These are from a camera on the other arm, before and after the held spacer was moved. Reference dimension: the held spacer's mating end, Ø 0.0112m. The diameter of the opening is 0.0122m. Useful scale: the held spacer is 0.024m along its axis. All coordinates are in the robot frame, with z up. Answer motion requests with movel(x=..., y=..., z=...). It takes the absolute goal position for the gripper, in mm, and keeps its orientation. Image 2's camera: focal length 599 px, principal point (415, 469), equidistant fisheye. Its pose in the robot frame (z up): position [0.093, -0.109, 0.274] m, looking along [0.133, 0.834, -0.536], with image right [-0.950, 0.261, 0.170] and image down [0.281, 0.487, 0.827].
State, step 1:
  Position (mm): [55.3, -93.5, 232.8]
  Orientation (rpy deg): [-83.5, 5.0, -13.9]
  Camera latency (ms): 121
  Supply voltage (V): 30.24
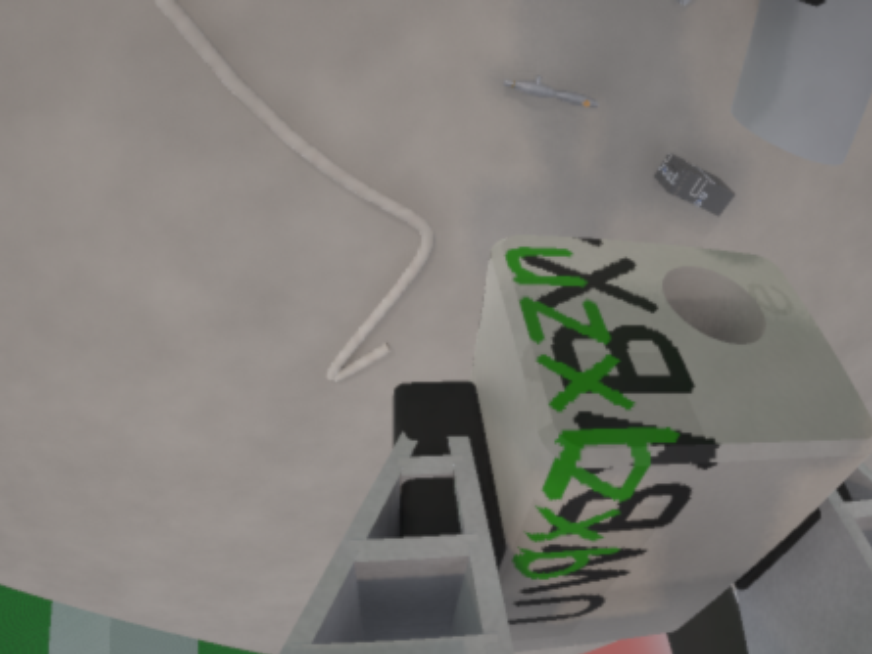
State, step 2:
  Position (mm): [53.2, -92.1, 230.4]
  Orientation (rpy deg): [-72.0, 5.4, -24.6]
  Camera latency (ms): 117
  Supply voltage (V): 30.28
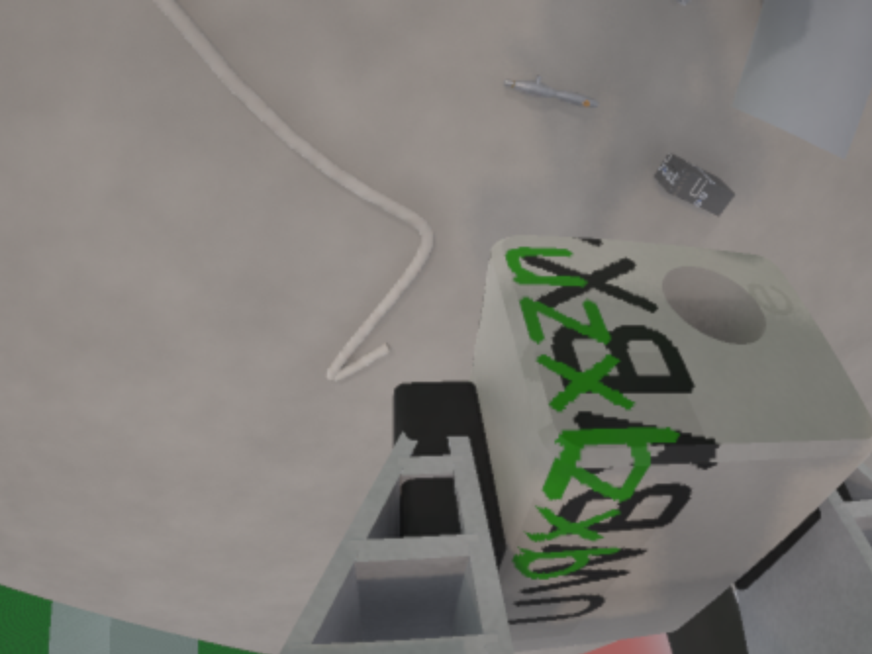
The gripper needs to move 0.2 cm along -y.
movel(x=53.2, y=-94.1, z=230.4)
